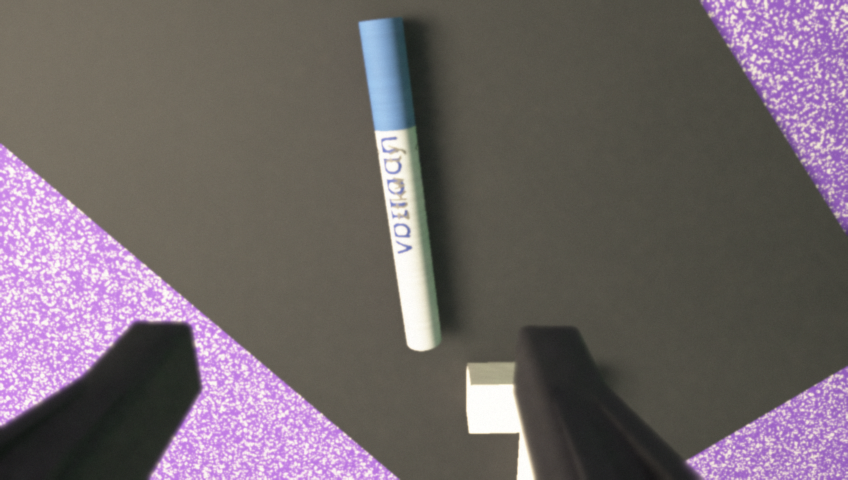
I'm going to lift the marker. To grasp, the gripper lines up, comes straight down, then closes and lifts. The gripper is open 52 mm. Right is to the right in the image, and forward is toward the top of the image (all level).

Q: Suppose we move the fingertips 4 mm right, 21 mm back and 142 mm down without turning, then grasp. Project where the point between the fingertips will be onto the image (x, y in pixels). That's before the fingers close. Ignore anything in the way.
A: (406, 204)

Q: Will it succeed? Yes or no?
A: Yes
